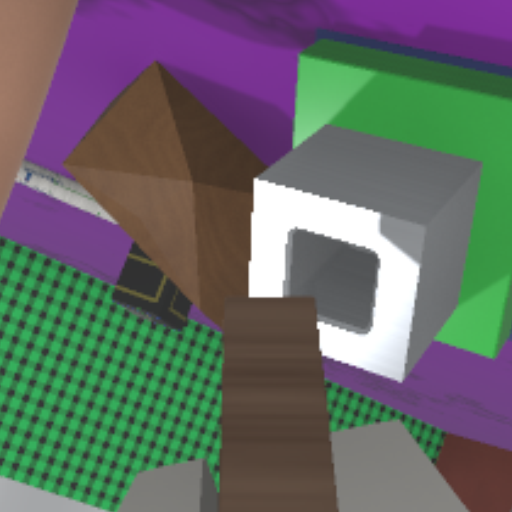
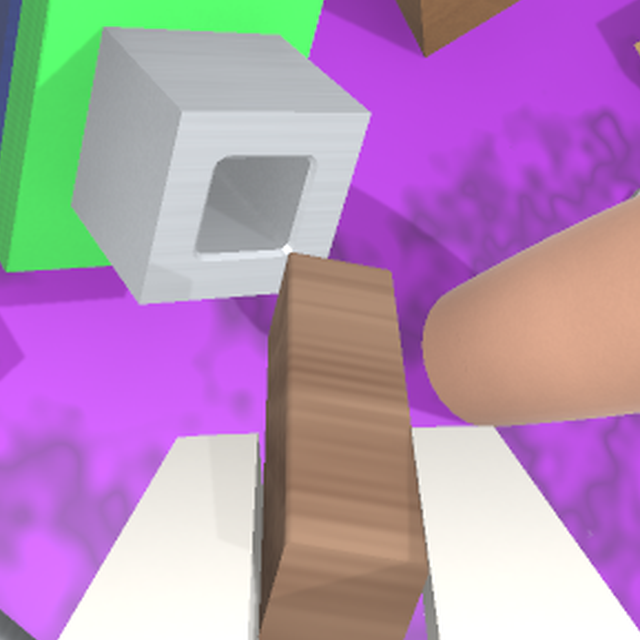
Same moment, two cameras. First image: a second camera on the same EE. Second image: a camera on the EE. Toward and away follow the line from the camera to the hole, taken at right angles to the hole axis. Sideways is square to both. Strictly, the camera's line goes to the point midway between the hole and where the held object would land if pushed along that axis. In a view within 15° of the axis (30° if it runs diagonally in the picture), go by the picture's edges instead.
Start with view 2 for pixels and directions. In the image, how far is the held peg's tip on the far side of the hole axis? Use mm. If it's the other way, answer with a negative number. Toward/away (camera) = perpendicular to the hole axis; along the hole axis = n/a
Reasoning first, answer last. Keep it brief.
View 2: tip at (329, 304), hole at (255, 208)
View 1: tip at (269, 334), hole at (329, 281)
Let g be the gap along the axis, d the offset away from view 2's camera, and s the offset to the right in view 2
s ≈ -1.3 mm
In view 2 it looks 15.5 mm out along the axis: 0.68 g + 0.74 d = 15.5
In view 1 it looks -1.0 mm across the axis (right is positive): -0.99 d - 0.17 s = -1.0
Solving: g = 21.5 mm, d = 1.2 mm
Answer: +1.2
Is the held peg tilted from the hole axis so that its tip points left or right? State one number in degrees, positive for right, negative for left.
+20
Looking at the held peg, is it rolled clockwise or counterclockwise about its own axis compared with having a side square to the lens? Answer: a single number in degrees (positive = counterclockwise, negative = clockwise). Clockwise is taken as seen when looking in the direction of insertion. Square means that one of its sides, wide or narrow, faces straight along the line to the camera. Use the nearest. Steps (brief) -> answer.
Across its tip, its midline runs from (278, 295) to (379, 314)
Square to the camera, that would run from (277, 306) to (381, 302)
So it's rolled about 15° clockwise
Answer: -15
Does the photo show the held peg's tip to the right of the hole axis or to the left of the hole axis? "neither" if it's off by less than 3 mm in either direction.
neither
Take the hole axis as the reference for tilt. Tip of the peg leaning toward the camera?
No
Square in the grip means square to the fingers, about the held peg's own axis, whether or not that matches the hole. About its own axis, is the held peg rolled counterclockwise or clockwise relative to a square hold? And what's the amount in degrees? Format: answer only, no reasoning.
clockwise, 15°
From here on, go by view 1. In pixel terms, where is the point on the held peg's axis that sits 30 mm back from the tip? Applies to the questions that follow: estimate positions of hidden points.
(274, 464)
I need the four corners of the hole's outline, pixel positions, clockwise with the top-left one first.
(291, 229), (376, 254), (366, 333), (285, 306)
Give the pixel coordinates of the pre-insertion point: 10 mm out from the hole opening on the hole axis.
(302, 309)
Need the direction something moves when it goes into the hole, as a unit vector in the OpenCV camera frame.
[0.50, -0.45, 0.74]
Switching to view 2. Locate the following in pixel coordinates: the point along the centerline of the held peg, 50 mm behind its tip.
(341, 598)
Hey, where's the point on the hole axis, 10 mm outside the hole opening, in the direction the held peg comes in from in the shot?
(289, 245)
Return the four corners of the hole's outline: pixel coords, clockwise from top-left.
(219, 160), (315, 159), (288, 251), (196, 257)
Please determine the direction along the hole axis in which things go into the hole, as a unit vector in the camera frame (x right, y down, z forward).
[-0.46, -0.53, 0.71]
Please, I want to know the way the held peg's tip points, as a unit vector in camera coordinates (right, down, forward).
[0.02, -0.51, 0.86]
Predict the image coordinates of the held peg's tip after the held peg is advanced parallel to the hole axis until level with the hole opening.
(253, 219)
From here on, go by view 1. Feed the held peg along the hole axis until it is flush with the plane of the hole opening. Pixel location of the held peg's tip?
(329, 272)
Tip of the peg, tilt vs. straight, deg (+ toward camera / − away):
-18°
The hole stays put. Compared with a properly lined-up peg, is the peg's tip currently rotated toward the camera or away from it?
The tip is rotated 18° away from the camera.
